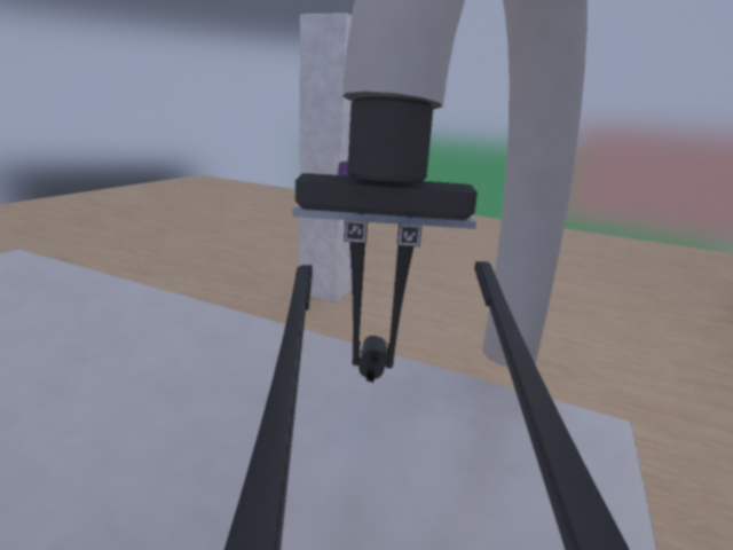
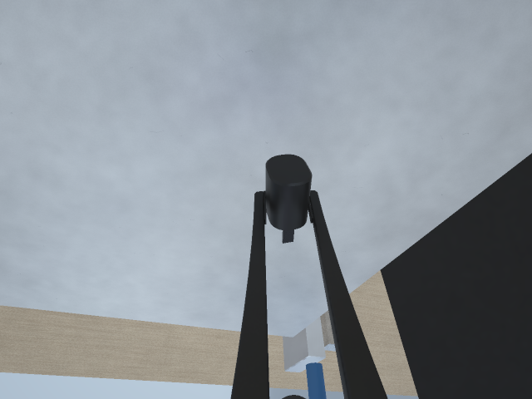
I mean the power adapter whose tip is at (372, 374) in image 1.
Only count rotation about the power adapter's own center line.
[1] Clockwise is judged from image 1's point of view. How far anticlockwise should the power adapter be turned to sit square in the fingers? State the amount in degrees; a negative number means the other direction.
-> +11
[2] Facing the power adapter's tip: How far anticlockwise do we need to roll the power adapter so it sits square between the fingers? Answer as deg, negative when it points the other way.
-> +11
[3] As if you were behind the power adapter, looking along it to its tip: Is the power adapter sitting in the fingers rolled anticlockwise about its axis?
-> Yes
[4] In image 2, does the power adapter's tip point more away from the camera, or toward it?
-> Away
